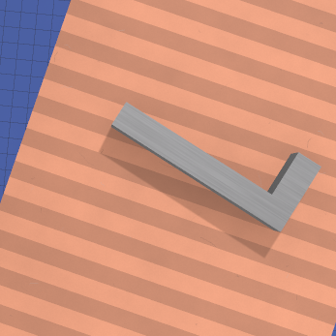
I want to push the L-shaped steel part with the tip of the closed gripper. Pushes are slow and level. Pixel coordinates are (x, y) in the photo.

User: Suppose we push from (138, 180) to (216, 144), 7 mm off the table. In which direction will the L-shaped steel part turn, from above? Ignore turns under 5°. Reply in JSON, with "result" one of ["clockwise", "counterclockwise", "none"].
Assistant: {"result": "clockwise"}
